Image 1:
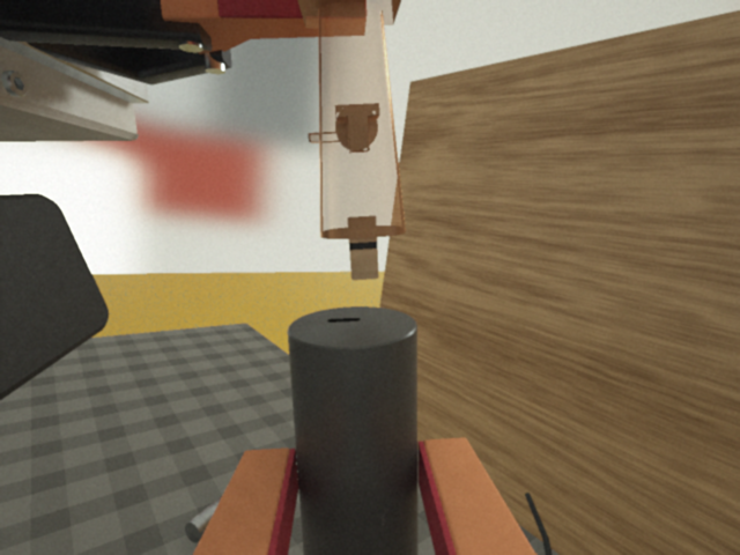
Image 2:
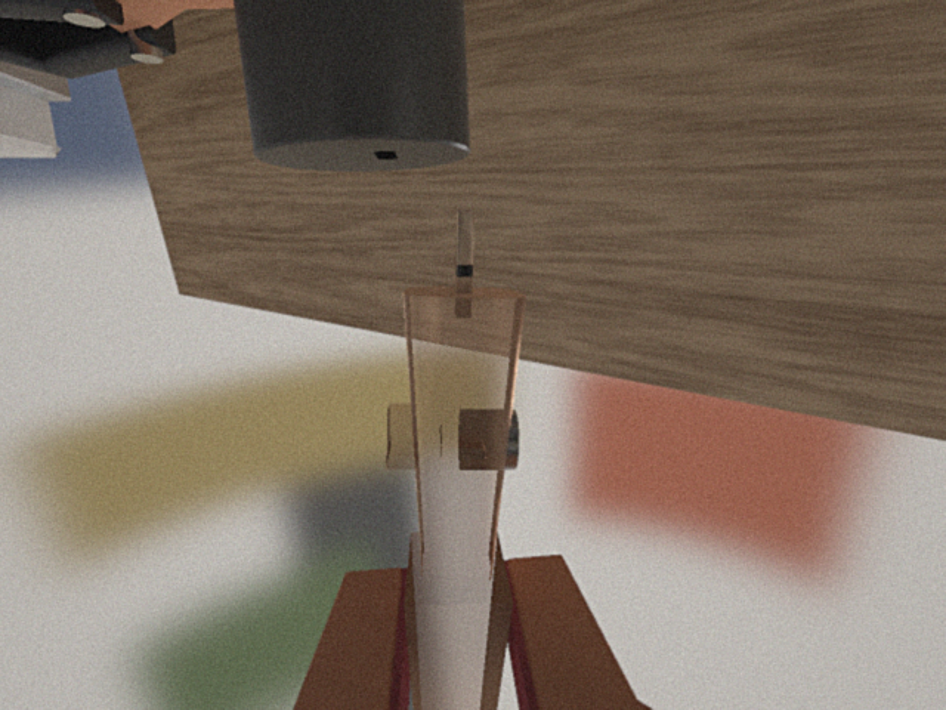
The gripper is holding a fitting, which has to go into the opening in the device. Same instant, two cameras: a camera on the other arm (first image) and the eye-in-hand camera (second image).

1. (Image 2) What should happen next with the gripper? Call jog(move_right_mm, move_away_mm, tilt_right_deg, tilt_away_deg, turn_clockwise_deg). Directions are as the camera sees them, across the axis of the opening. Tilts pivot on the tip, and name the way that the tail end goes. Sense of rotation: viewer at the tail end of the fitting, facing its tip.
jog(-8.8, -4.5, 4, 2, 0)

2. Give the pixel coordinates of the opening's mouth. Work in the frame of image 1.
(343, 320)

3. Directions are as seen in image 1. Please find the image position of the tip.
(365, 278)

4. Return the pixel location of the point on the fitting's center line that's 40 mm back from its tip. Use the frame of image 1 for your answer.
(353, 66)

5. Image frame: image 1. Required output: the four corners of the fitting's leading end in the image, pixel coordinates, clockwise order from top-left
(351, 278), (378, 276), (379, 278), (351, 280)

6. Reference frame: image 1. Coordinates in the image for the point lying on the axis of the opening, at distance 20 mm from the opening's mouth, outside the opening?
(339, 213)

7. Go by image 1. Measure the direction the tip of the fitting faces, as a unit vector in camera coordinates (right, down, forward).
[0.05, 0.96, 0.27]

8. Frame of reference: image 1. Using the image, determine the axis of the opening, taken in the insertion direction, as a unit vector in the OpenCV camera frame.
[0.03, 0.98, 0.20]

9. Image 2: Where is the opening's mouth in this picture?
(386, 155)

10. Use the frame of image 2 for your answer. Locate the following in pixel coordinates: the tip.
(465, 211)

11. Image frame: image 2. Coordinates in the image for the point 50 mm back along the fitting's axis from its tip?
(456, 573)

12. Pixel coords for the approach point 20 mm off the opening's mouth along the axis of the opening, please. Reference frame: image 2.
(400, 333)

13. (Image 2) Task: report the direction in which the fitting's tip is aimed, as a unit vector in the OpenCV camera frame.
[0.03, -0.98, -0.20]

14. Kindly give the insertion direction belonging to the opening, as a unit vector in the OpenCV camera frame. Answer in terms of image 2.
[-0.04, -0.97, -0.23]

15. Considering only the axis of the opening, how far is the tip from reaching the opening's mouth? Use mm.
6.1 mm

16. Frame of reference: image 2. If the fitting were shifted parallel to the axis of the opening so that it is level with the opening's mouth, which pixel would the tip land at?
(463, 158)

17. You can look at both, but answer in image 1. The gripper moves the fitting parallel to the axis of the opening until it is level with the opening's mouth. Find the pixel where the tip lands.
(366, 306)
